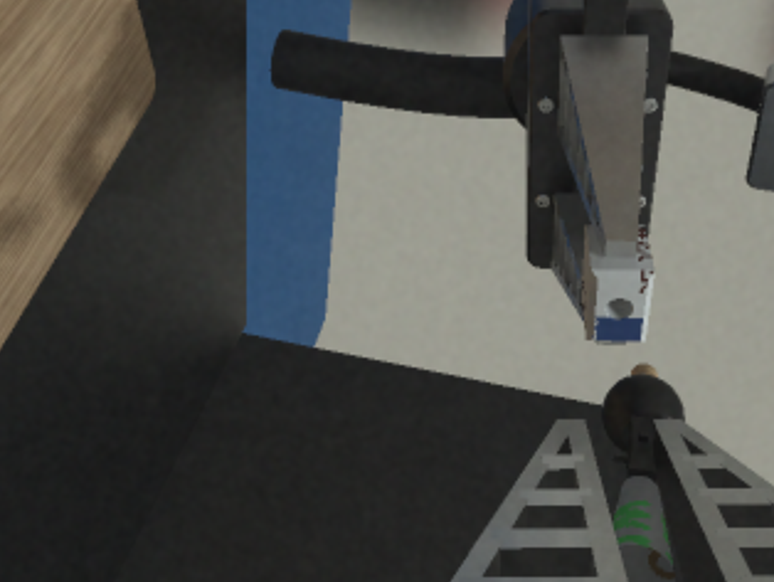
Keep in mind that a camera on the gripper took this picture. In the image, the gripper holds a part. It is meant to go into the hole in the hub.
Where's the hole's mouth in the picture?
(619, 309)
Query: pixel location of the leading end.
(644, 375)
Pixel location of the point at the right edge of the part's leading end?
(657, 374)
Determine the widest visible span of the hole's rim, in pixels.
27 px
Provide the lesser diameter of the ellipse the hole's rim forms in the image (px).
20 px
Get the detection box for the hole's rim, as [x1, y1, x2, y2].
[605, 299, 632, 319]
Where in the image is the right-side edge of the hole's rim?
(632, 307)
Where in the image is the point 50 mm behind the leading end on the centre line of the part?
(638, 535)
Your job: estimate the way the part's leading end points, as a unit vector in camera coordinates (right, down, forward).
[0.21, -0.26, 0.94]
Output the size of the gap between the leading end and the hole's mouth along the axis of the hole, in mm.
23 mm
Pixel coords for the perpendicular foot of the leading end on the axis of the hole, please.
(630, 381)
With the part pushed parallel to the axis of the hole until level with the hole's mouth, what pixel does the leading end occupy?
(631, 303)
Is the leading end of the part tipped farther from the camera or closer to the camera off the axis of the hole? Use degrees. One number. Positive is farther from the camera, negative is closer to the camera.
+20
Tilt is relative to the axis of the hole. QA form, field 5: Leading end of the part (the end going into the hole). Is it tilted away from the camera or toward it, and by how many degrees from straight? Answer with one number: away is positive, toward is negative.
20°
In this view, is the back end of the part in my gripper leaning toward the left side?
Yes
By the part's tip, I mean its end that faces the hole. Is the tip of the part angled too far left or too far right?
Too far right
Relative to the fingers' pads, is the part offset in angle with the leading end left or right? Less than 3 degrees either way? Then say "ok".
right
